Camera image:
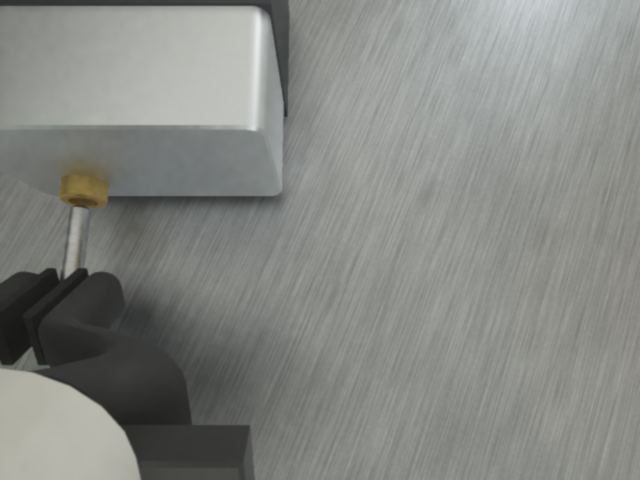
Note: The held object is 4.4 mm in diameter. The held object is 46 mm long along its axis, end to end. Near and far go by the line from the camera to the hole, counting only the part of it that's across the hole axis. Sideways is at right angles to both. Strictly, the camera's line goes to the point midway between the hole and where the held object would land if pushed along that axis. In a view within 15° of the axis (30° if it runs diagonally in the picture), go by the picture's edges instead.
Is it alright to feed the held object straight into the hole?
Yes. It's lined up and straight, so guide it straight in.
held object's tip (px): (80, 206)
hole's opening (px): (83, 202)
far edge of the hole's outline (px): (82, 205)
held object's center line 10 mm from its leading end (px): (75, 250)
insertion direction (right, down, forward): [0.00, -0.98, 0.22]
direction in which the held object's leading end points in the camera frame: [0.00, -0.97, 0.22]
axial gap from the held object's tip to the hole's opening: 1.1 mm
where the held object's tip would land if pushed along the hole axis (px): (81, 202)
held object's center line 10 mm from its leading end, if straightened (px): (75, 250)
